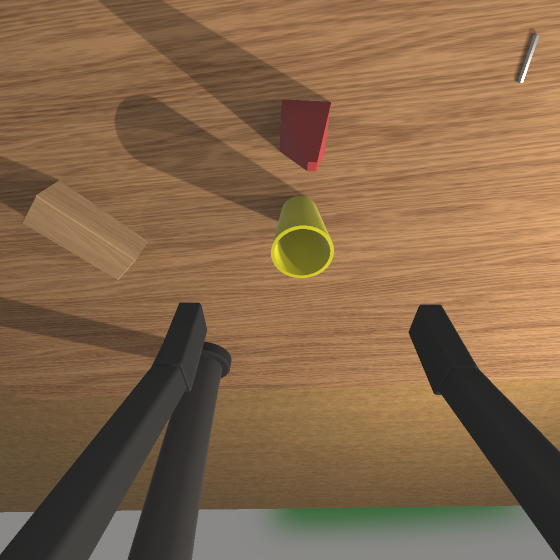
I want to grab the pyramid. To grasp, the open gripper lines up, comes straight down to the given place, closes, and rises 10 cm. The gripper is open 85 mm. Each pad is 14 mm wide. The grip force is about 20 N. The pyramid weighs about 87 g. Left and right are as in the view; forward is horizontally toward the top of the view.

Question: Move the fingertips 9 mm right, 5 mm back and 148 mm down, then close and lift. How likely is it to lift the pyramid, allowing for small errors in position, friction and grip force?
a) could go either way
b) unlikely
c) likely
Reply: b

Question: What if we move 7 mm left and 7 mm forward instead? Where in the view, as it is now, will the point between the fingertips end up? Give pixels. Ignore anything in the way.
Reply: [290, 305]

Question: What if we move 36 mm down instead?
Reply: [304, 265]
